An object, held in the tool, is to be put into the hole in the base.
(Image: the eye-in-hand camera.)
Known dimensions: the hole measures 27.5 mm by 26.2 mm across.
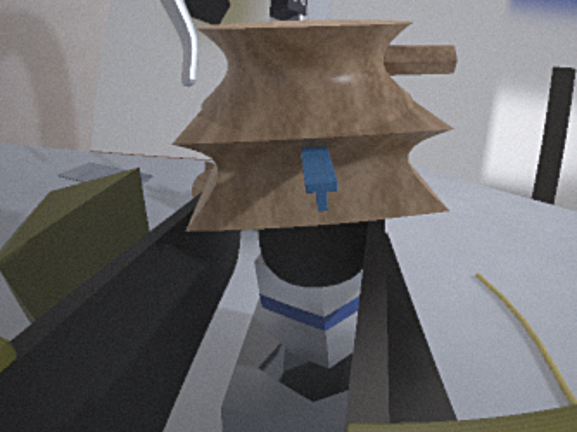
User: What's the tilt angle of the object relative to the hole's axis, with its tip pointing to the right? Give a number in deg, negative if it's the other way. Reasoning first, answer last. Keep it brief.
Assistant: Tip at (324, 343)
50 mm back along its center line: (308, 148)
If it were straight, that would be at (352, 141)
The difference has a component of 41.3 px to the left
At about 4.99 px/mm, that's 41.3 / 4.99 = 8.3 mm
Its top leans asin(8.3 / 50) = 10° that way, so its tip points to the right
So: +10
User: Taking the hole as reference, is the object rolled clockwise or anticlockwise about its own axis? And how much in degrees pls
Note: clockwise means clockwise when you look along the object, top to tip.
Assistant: 7 degrees anticlockwise
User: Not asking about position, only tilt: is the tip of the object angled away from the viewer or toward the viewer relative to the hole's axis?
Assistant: Away
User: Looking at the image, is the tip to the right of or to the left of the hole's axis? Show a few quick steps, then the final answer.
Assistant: Tip at (324, 343), hole at (315, 365)
Gap along the axis ≈ 8.2 mm
Pushed straight in, it lands at (321, 369)
Its miss has a component of 6.9 px to the right
Scale that way ≈ 4.04 px/mm
Offset = 6.9 / 4.04 = 1.7 mm
So: Right
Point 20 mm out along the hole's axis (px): (323, 299)
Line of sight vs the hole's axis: 53 degrees
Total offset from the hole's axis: 2.0 mm
